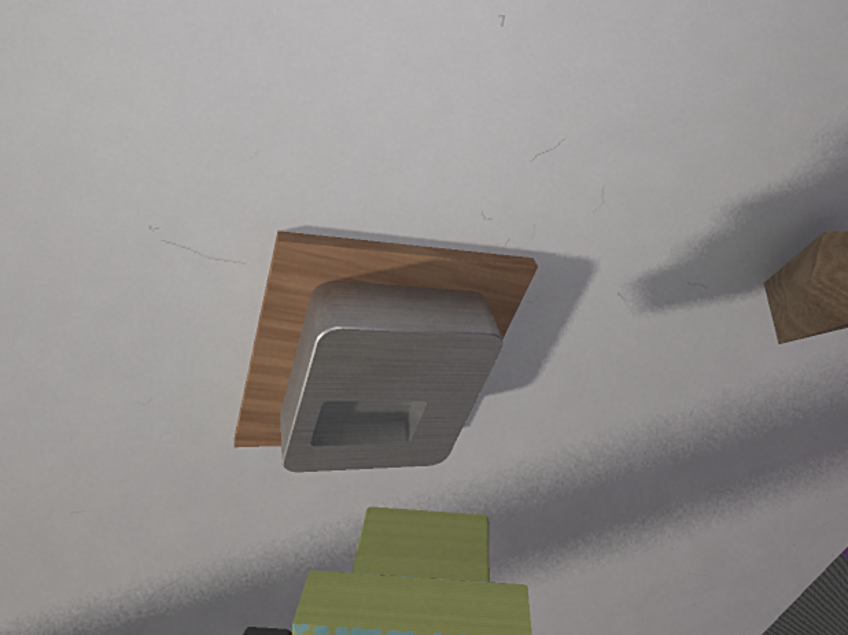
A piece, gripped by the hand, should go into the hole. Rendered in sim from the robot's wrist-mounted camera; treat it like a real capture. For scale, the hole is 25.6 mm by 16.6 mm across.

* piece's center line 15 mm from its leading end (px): (418, 606)
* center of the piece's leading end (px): (425, 541)
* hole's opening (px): (369, 423)
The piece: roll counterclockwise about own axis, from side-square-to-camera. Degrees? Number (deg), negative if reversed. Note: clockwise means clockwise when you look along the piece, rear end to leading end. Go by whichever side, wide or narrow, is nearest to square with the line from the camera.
1
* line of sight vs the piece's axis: 44°
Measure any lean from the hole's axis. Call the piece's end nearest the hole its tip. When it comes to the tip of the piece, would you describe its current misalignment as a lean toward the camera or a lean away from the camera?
Away
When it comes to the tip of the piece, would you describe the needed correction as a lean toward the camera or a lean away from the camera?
Toward
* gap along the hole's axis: 33.0 mm
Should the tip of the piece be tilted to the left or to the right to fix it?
The tip should be tilted to the left.
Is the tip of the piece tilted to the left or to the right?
The tip is tilted to the right.
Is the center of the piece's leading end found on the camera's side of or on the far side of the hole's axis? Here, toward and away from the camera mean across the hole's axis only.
camera's side
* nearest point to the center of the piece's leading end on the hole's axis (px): (390, 557)
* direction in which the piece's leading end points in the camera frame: [-0.01, -0.30, 0.95]
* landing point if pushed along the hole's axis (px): (398, 410)
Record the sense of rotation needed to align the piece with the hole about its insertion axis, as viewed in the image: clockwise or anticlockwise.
clockwise
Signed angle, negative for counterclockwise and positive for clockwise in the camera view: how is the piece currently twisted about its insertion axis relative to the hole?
-12°
